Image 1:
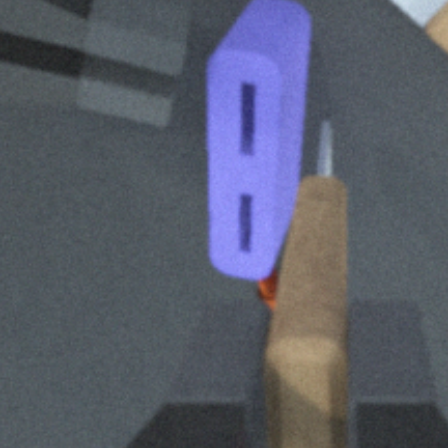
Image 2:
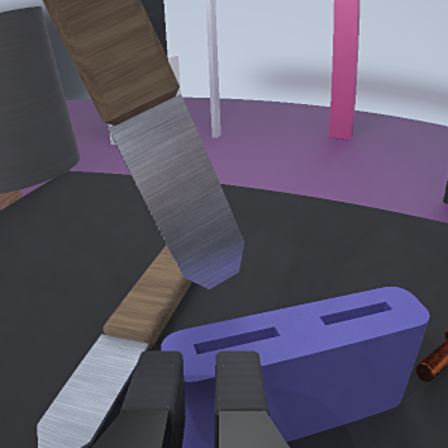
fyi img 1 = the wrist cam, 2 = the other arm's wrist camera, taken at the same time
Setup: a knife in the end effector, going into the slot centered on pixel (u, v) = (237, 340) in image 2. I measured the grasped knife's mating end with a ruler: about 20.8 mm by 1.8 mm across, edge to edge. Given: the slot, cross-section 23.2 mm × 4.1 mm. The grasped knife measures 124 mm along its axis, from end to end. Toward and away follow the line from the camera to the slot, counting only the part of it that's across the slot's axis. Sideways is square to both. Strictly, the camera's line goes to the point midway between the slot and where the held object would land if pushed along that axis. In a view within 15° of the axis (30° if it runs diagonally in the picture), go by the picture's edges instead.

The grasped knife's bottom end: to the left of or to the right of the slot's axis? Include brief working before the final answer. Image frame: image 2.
Tip at (223, 280), slot at (237, 340)
Gap along the axis ≈ 3.4 mm
Pushed straight in, it lands at (223, 289)
Its miss has a component of 11.8 px to the left
Scale that way ≈ 3.48 px/mm
Offset = 11.8 / 3.48 = 3.4 mm
Answer: left

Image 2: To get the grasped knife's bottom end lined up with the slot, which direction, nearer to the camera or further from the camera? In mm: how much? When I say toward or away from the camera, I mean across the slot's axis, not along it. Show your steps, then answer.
Image 2: tip at (223, 280), slot at (237, 340)
Image 1: tip at (327, 152), slot at (247, 120)
Let g be the gap along the axis, d the offset away from image 2's camera, and s the offset to the right in image 2
s ≈ -3.4 mm
In image 2 it looks 18.2 mm out along the axis: 0.75 g + 0.66 d + 0.01 s = 18.2
In image 1 it looks 22.9 mm across the axis (right is positive): 0.99 d + 0.13 s = 22.9
Solving: g = 3.6 mm, d = 23.6 mm
Answer: nearer, 23.6 mm

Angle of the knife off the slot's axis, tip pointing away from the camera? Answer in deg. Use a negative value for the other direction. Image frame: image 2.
-3

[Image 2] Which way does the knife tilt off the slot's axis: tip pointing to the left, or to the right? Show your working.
Tip at (223, 280)
50 mm back along its center line: (152, 128)
If it were straight, that would be at (216, 115)
The difference has a component of 65.5 px to the left
At about 3.92 px/mm, that's 65.5 / 3.92 = 16.7 mm
Its rear end leans asin(16.7 / 50) = 20° that way, so its tip points to the right
Answer: right

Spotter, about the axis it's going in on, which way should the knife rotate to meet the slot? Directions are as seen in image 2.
Clockwise
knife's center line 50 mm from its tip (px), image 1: (322, 214)
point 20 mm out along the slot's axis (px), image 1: (226, 159)
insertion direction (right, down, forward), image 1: [0.17, -0.63, 0.76]
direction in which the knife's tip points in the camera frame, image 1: [0.00, -0.38, 0.92]
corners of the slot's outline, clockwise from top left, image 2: (193, 344), (274, 326), (280, 335), (196, 354)
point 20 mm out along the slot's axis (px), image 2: (236, 277)
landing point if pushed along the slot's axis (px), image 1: (330, 145)
